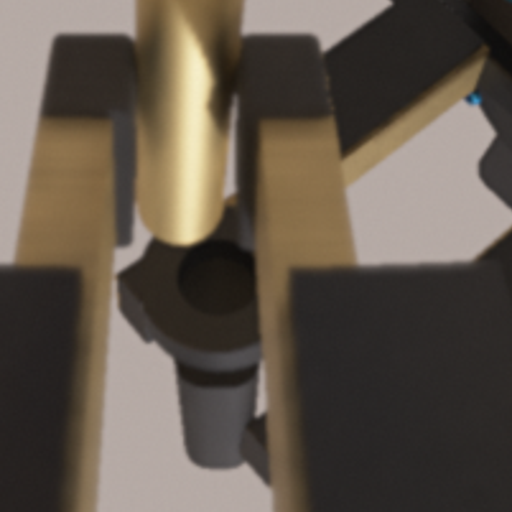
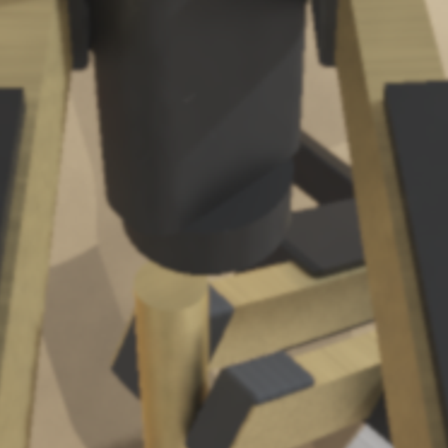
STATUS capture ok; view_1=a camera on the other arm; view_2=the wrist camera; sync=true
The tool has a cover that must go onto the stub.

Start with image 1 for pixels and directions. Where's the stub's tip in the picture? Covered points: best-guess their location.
[179, 205]

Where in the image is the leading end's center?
[218, 276]

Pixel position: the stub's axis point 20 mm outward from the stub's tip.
[176, 269]

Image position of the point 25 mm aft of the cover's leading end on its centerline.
[219, 332]

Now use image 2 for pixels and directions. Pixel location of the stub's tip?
[171, 282]

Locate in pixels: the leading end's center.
[205, 211]

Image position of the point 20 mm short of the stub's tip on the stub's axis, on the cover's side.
[168, 186]

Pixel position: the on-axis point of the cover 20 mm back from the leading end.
[204, 106]

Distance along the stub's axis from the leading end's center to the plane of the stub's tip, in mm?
19 mm

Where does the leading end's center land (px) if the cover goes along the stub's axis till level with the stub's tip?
[206, 300]

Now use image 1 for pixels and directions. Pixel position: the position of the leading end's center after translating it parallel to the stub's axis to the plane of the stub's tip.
[225, 218]

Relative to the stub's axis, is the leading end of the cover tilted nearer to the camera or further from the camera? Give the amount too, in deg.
Nearer, 3°

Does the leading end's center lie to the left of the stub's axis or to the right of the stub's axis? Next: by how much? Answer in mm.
Right, 6 mm

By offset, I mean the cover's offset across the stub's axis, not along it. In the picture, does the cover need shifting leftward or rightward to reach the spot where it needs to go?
It needs shifting leftward.

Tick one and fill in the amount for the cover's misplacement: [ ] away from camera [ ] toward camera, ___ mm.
Toward camera, 1 mm

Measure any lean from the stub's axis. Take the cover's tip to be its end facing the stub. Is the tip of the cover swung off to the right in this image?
No.

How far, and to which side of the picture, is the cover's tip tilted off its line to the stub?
3° to the left

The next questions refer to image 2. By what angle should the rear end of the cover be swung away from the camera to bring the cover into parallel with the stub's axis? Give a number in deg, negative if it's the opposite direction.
4

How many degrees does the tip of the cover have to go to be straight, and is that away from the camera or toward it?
4°, toward the camera
